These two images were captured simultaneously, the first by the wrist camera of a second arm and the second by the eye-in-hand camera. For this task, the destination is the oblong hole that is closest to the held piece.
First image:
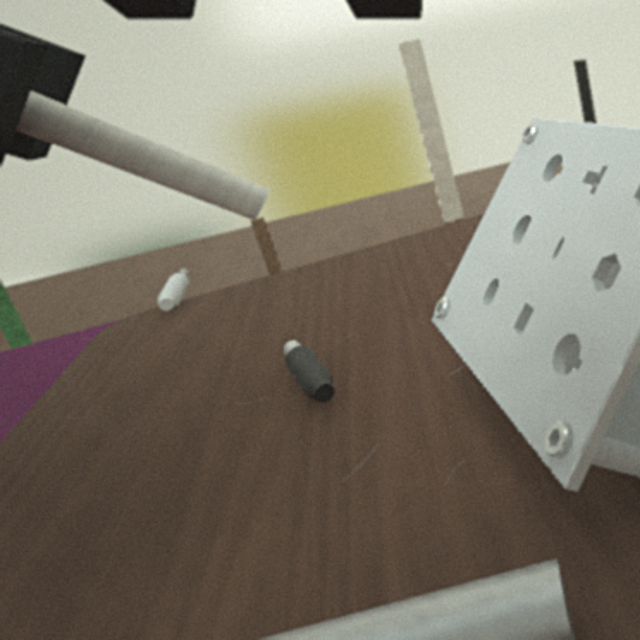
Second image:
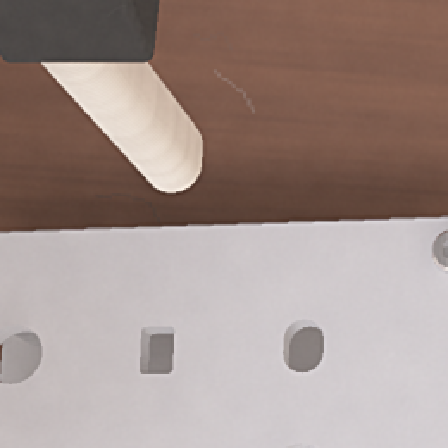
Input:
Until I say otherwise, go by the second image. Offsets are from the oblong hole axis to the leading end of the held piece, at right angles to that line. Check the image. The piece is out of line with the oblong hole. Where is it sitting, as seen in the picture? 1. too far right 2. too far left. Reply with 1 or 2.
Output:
1
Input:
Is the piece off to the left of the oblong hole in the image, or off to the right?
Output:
It's off to the right.
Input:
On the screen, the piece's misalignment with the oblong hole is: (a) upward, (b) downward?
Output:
(a) upward
